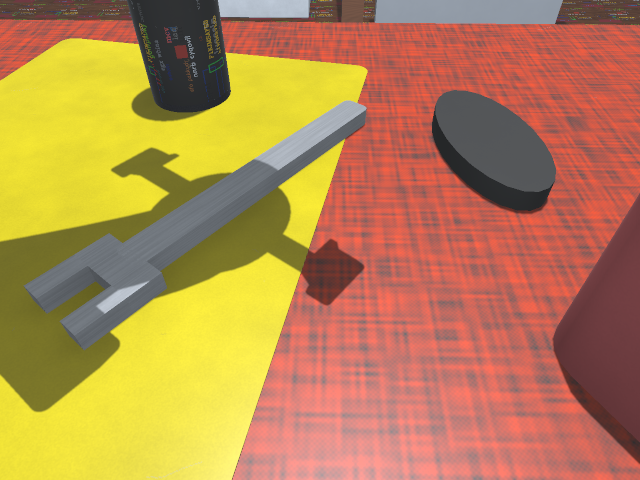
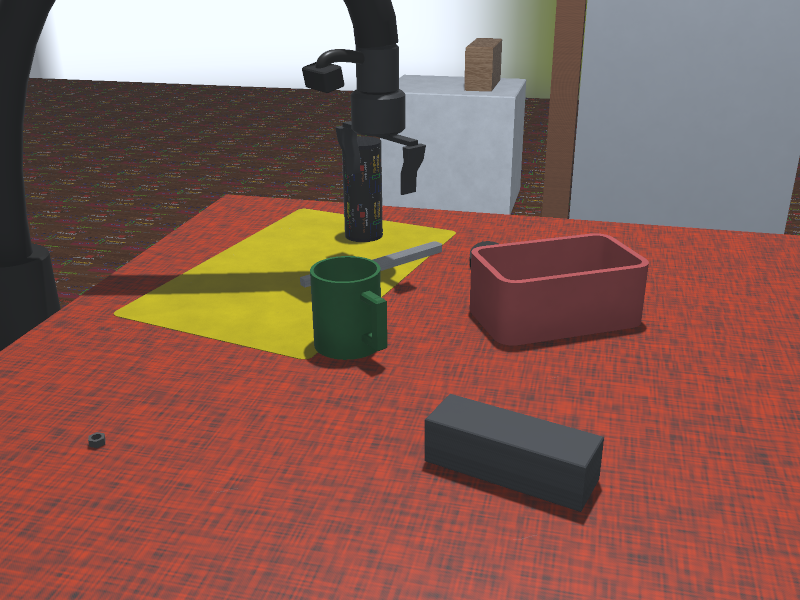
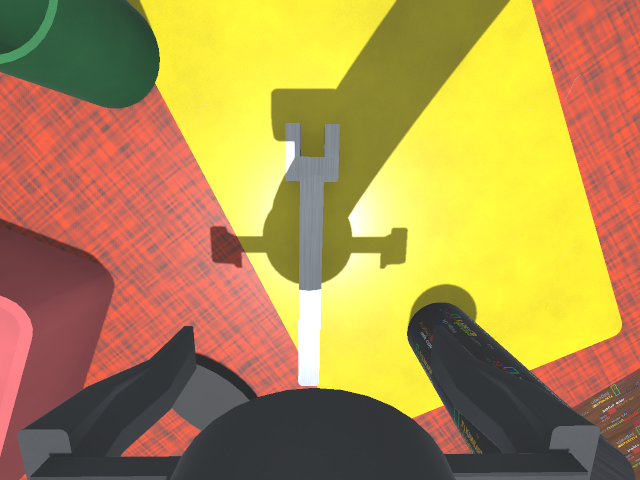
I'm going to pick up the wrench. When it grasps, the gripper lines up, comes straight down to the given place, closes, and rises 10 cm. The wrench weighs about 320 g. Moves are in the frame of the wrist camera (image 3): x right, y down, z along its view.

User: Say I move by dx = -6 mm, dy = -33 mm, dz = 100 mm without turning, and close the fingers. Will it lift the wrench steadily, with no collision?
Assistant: Yes

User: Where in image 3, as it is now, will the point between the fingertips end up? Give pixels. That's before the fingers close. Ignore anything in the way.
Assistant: (309, 259)

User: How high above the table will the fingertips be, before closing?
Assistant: 5 mm

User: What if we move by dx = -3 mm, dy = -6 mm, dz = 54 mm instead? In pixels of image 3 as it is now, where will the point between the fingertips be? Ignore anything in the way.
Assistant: (311, 306)
